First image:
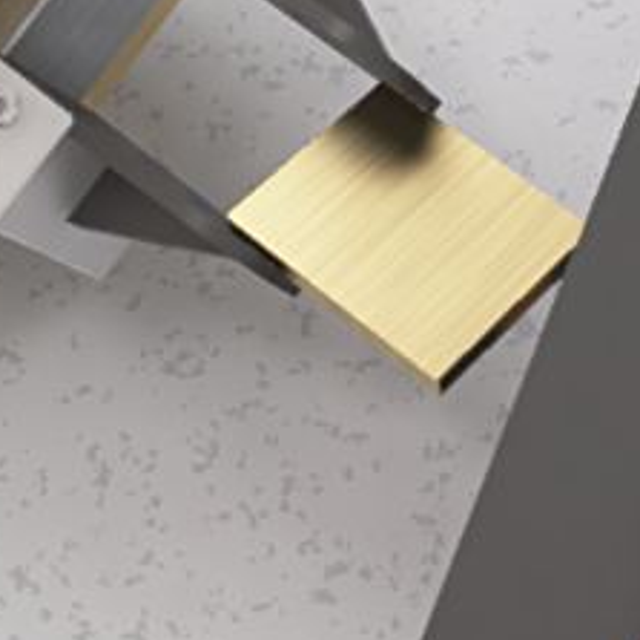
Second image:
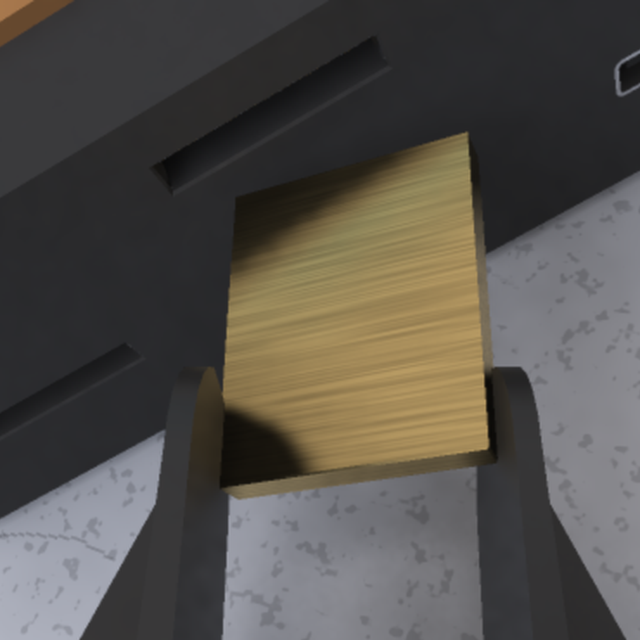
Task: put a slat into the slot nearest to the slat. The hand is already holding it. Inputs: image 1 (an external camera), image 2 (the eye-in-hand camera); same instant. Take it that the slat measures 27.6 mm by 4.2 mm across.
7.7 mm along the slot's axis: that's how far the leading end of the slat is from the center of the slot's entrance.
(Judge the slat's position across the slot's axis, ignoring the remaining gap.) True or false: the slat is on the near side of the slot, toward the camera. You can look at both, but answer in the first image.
False
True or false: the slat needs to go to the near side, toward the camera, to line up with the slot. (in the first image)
True
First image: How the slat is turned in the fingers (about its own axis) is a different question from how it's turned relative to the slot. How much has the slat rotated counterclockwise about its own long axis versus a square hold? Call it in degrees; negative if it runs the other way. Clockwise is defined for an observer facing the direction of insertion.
23
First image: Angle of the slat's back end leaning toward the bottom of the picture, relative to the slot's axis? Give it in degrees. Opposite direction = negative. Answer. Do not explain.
-20
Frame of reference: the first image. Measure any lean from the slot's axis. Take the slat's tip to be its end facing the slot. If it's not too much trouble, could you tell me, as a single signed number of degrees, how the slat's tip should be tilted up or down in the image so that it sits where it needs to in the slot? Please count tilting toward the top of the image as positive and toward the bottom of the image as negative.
+20°
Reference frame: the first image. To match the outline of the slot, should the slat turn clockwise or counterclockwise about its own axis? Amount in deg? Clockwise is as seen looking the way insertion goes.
clockwise, 4°
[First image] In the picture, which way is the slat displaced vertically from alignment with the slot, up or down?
Down
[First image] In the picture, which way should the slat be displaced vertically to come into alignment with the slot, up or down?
Up
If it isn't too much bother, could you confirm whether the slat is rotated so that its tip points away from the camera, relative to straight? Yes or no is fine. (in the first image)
No
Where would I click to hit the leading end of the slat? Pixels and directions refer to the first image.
(517, 312)
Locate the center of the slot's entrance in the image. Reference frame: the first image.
(587, 269)
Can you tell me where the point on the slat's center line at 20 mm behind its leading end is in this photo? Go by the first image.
(397, 221)
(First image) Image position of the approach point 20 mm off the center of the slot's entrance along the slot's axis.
(430, 227)
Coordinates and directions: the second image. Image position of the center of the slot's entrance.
(271, 117)
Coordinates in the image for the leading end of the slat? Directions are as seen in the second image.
(353, 176)
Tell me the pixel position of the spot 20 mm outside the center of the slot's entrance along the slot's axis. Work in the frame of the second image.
(334, 247)
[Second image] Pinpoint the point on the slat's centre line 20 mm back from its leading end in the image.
(353, 333)
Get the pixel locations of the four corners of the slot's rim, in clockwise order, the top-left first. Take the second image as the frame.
(153, 168), (376, 36), (389, 67), (174, 193)
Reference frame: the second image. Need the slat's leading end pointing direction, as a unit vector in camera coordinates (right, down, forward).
[0.00, -0.91, 0.41]
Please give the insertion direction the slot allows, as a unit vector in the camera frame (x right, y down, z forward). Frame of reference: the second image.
[-0.36, -0.80, 0.47]
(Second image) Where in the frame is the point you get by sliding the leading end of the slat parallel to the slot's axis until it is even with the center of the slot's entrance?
(329, 131)
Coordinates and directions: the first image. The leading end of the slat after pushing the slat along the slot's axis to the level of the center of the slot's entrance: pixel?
(578, 328)
